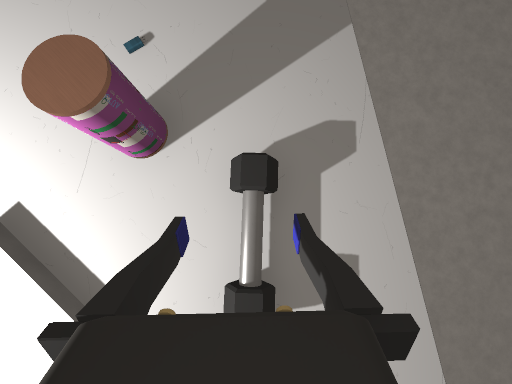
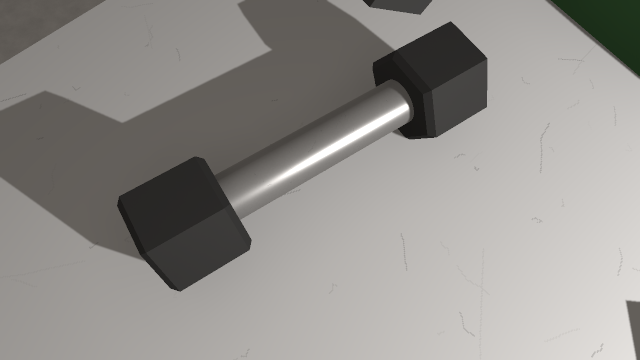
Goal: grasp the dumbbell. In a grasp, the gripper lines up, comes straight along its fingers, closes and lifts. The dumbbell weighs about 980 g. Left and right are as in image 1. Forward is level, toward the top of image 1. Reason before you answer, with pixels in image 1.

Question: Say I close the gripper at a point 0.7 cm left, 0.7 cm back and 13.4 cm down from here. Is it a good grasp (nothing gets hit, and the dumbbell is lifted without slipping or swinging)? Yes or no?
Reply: Open fingertips: [216, 231] and [269, 230]
Their height above the table: 1.6 cm
Way in: clear.
The fingers overlap it by 2.9 cm from their tips.
Width at the pads: 2.3 cm
Once gripped, the pads press on it head-on.
Weight: about 980 g
Center of mass: [251, 236]
The pads can hold that.
Answer: Yes
